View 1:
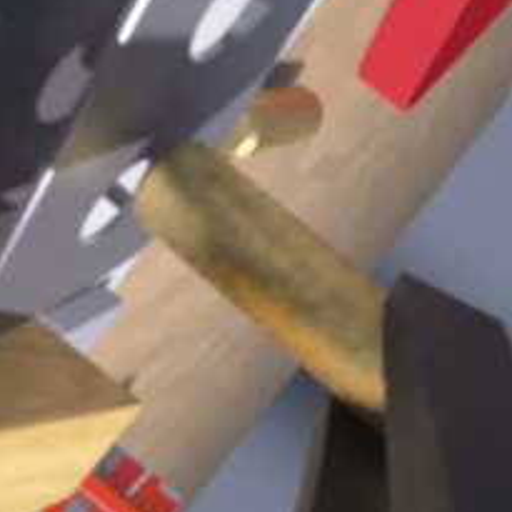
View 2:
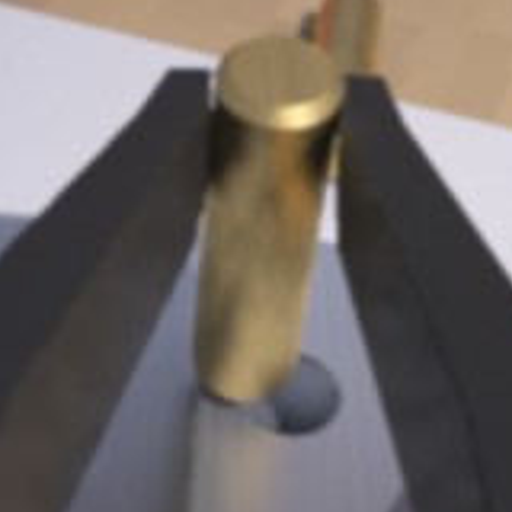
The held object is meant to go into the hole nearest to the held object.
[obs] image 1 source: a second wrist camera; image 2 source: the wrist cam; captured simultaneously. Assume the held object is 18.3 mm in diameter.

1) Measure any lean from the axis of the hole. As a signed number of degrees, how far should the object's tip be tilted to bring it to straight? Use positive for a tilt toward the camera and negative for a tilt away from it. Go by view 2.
+10°
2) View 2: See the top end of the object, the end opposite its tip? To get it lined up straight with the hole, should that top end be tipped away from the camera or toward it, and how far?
Away from the camera, 10 degrees.
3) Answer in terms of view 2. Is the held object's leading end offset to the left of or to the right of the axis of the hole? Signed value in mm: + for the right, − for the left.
-8.5
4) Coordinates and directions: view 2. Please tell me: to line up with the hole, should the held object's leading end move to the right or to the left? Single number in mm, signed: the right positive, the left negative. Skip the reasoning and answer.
8.5
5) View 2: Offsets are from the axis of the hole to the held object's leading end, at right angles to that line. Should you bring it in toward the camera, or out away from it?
In toward the camera
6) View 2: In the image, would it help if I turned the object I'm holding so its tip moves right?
No
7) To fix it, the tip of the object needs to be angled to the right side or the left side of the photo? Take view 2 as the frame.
It needs to be angled to the left side.
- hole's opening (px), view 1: [118, 202]
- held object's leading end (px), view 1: [164, 175]
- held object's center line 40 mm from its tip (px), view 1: [334, 320]
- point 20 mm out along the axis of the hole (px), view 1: [207, 272]
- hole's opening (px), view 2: [287, 391]
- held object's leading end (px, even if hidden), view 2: [244, 359]
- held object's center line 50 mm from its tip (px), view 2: [269, 164]
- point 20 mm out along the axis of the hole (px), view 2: [306, 305]
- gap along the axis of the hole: 3.6 mm
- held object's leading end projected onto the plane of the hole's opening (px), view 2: [241, 374]
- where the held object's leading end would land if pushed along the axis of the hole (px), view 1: [148, 163]
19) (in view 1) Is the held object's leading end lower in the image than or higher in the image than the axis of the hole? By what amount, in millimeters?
higher, 8.6 mm
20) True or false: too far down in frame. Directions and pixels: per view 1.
False
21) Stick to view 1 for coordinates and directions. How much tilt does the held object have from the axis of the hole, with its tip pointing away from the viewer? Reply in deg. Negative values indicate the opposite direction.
10
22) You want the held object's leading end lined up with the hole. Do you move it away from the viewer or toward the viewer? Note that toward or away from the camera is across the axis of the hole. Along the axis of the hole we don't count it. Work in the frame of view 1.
away
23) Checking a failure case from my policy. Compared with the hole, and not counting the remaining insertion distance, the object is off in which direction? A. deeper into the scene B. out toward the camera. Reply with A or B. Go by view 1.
B
